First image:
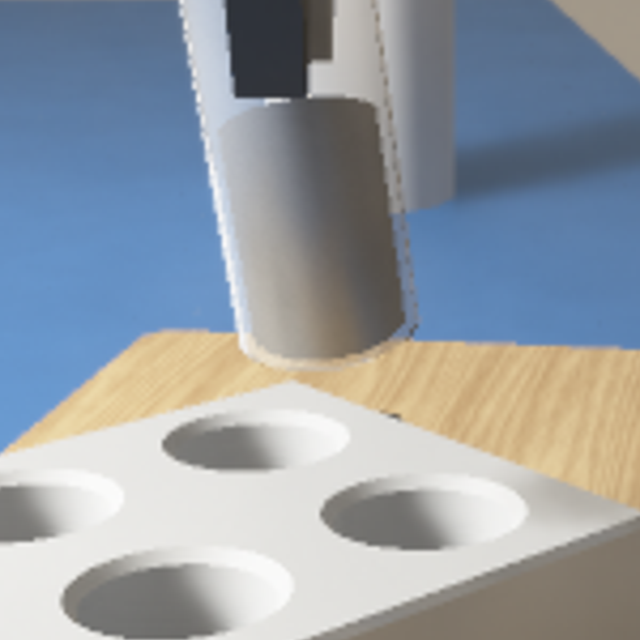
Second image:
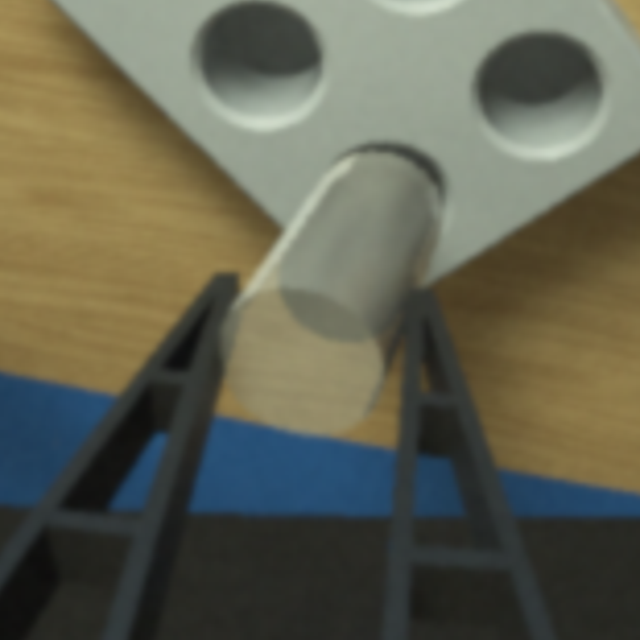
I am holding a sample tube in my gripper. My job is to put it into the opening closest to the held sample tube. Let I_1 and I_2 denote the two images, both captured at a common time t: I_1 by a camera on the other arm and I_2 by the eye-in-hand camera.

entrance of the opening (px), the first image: [423, 509]
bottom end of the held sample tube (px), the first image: [330, 335]
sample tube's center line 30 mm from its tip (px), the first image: [302, 152]
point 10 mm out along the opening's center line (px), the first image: [423, 450]
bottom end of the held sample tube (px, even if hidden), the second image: [380, 211]
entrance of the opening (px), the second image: [387, 201]
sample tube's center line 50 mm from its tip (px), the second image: [317, 328]
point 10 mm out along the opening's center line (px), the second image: [384, 222]
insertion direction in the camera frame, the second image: [0.05, -0.63, 0.77]
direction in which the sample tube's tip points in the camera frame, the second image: [0.20, -0.53, 0.82]
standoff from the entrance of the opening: 29.0 mm
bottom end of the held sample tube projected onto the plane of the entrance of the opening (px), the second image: [388, 150]
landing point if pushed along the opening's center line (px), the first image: [335, 510]
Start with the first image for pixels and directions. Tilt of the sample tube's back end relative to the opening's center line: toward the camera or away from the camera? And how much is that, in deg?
toward, 8 degrees
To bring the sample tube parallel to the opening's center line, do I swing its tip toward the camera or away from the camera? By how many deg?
toward, 8 degrees
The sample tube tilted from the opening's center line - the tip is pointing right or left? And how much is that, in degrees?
right, 6 degrees
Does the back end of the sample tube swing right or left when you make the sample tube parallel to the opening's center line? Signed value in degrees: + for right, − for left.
6
